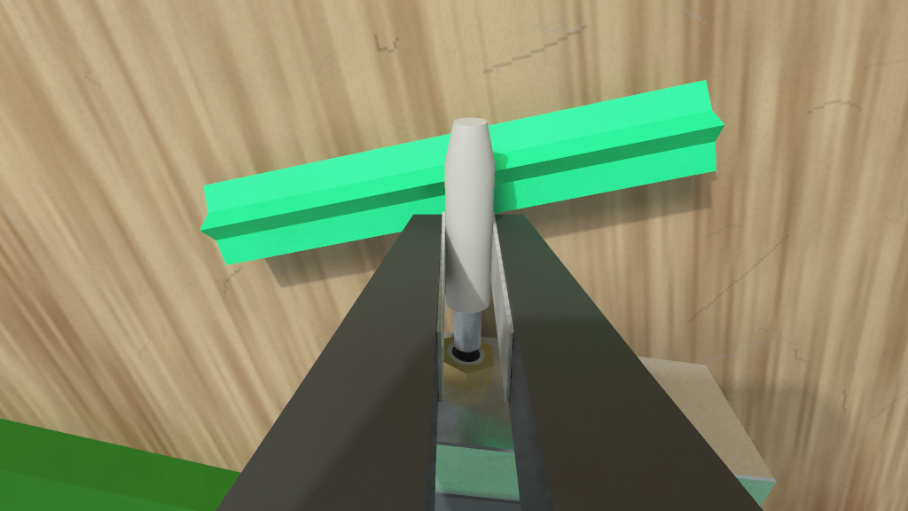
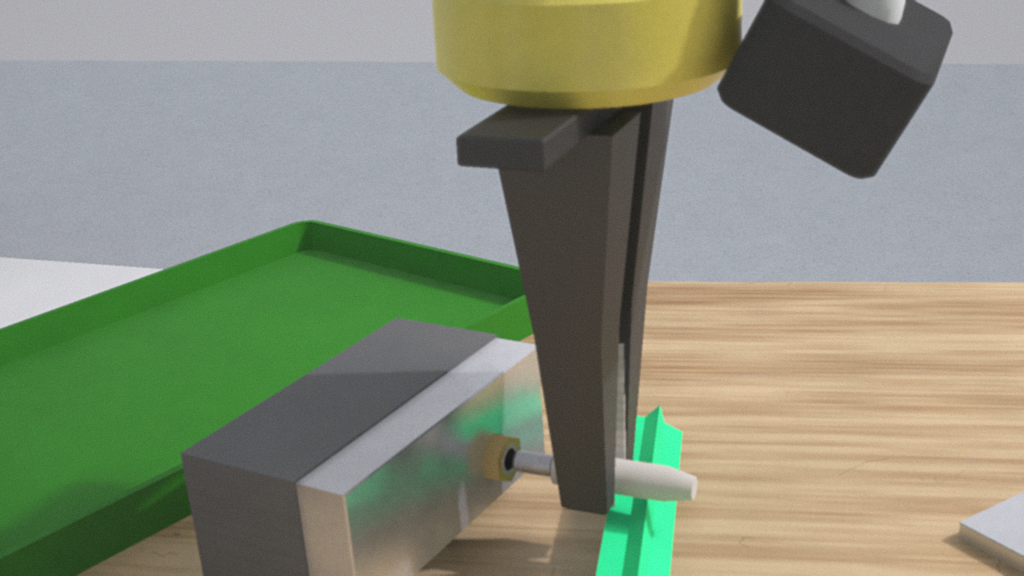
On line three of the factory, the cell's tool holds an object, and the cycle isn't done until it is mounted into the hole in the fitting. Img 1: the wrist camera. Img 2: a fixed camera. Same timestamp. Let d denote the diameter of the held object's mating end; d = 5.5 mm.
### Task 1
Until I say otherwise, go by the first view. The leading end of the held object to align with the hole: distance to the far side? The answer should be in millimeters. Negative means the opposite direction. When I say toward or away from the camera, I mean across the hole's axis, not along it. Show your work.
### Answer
The first view: tip at (467, 346), hole at (466, 352)
The second view: tip at (515, 460), hole at (509, 459)
Let g be the gap along the axis, d the offset away from the first view's camera, and s the offset to the right in the first view
s ≈ 0.0 mm
In the first view it looks 1.2 mm out along the axis: 0.78 g + 0.62 d = 1.2
In the second view it looks 0.0 mm across the axis (down is positive): 0.91 d + 0.41 s = 0.0
Solving: g = 1.5 mm, d = 0.0 mm
So: 0.0
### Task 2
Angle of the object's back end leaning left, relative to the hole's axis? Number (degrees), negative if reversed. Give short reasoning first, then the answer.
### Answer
Tip at (467, 346)
30 mm back along its center line: (469, 210)
If it were straight, that would be at (495, 214)
The difference has a component of 26.2 px left
At about 5.62 px/mm, that's 26.2 / 5.62 = 4.7 mm
Its back end leans asin(4.7 / 30) = 9° that way, so its tip points right
So: 9
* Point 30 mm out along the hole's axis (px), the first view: (493, 222)
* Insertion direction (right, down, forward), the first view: [-0.15, 0.86, 0.48]
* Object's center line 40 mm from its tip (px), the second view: (670, 484)
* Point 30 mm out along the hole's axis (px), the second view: (617, 483)
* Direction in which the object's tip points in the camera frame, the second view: [-0.93, -0.10, 0.36]
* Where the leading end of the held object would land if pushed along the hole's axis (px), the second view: (509, 459)
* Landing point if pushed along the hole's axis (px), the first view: (466, 352)
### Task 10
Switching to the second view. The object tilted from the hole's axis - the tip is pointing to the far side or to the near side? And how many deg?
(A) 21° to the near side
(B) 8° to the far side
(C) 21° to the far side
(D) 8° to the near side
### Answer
D
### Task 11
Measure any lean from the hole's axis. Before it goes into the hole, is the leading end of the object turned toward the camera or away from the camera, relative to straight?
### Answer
toward
